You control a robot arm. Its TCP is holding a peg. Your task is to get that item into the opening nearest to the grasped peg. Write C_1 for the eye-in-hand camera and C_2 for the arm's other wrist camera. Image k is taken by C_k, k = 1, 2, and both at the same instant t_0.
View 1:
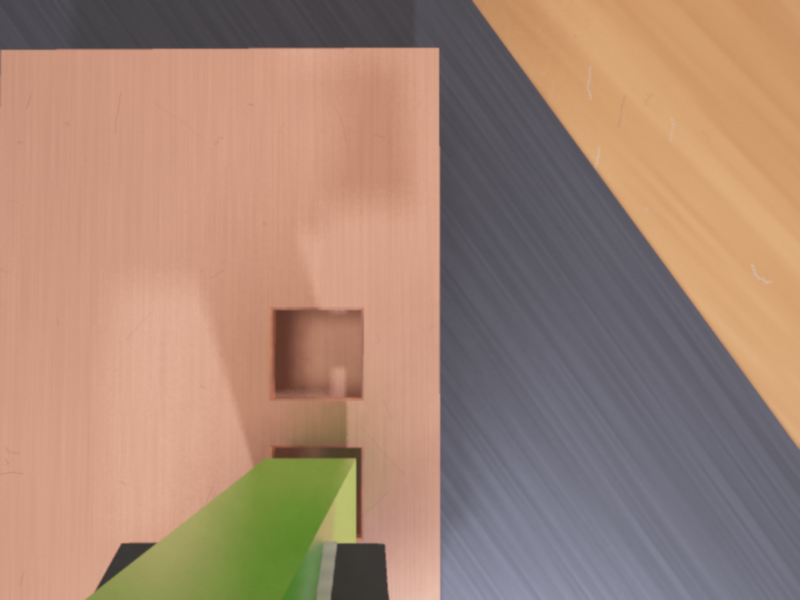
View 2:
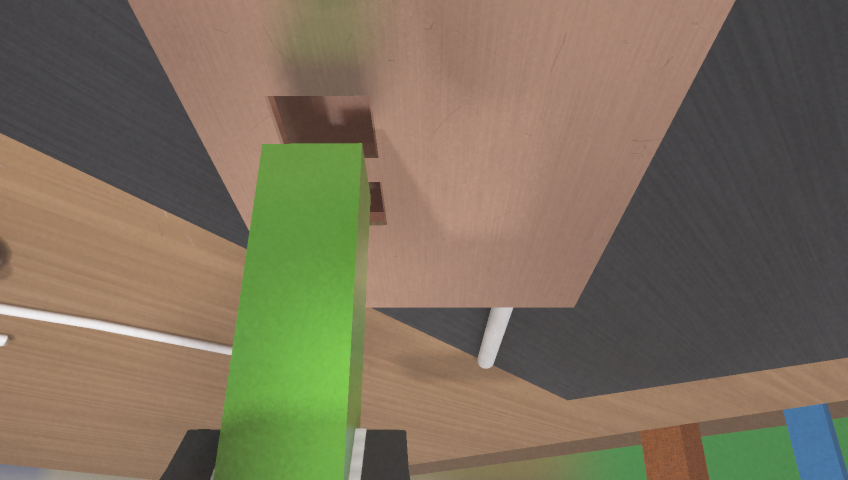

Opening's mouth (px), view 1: [316, 493]
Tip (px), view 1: [310, 504]
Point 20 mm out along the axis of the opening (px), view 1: [301, 515]
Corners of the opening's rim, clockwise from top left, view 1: [271, 447], [361, 447], [361, 538], [271, 538]
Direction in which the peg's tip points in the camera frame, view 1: [0.02, 0.03, 1.00]
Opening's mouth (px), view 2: [325, 129]
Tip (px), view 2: [319, 171]
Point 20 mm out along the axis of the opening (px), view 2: [316, 218]
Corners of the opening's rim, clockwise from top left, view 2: [267, 97], [368, 97], [376, 156], [287, 157]
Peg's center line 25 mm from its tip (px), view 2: [308, 295]
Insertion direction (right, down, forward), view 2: [0.00, -0.88, 0.47]
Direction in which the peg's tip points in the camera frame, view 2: [0.00, -0.88, 0.47]
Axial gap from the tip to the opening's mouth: 10.0 mm
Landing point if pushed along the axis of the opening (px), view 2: [324, 128]
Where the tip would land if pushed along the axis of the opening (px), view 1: [317, 493]
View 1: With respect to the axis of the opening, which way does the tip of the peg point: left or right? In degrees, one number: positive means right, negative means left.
0
